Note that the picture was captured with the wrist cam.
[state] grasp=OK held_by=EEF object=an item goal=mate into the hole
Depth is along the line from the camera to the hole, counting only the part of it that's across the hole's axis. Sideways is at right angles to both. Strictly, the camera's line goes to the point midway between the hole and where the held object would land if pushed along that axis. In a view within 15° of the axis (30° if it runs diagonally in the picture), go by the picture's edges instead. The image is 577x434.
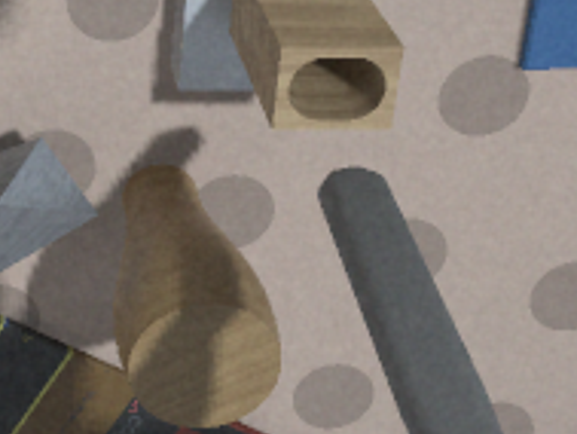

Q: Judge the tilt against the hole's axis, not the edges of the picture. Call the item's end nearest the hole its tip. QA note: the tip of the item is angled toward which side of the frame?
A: Right

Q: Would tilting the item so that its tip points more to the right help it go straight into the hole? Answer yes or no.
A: no

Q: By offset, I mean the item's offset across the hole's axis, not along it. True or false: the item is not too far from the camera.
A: False

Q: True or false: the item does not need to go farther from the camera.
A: True

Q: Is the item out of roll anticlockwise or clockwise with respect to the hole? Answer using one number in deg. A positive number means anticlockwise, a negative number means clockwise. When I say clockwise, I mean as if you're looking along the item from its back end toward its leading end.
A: 12.7

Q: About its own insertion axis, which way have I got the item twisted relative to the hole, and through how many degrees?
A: Counterclockwise, through 12.7 degrees.

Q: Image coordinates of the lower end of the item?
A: [346, 178]

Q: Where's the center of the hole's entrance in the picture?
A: [337, 89]

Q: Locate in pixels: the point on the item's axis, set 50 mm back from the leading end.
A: [433, 381]

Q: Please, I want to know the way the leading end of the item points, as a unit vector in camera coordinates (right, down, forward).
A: [0.04, -0.44, 0.90]

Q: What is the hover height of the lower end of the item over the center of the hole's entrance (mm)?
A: 11.8 mm

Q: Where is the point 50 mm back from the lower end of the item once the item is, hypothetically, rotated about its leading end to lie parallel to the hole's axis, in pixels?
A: [450, 381]

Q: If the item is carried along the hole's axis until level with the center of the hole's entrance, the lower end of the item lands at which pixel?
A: [328, 141]
